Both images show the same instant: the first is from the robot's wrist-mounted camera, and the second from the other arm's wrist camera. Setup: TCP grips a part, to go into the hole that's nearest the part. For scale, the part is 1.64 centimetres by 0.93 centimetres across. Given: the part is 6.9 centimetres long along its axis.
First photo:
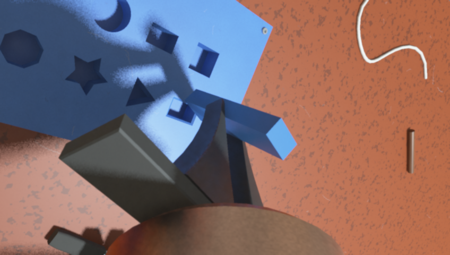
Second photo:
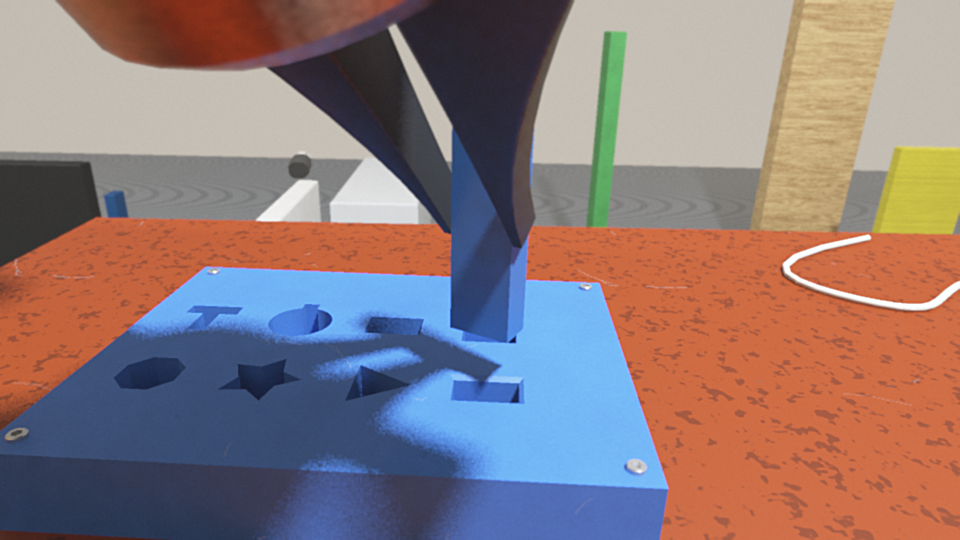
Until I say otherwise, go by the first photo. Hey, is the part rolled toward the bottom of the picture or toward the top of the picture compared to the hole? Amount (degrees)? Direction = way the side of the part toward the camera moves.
26.0 degrees up

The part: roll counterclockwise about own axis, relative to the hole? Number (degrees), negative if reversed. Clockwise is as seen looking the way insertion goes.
-26.0

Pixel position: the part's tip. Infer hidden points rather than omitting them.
(198, 104)

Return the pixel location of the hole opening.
(183, 111)

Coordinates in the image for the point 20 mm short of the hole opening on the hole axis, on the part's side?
(199, 119)

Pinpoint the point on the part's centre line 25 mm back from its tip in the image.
(222, 114)

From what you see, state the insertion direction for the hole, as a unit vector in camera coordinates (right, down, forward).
[-0.55, -0.26, 0.79]

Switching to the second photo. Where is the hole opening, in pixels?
(485, 388)

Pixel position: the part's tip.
(486, 328)

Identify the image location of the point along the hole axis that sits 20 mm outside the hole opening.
(488, 317)

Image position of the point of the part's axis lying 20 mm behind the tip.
(489, 255)

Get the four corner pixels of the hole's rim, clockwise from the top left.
(453, 376), (519, 379), (519, 401), (450, 397)

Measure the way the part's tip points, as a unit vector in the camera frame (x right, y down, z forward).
[-0.03, 0.93, 0.37]

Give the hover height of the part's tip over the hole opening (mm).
13.5

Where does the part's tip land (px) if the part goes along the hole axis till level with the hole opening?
(485, 373)

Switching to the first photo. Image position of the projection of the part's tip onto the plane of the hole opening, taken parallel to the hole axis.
(187, 100)
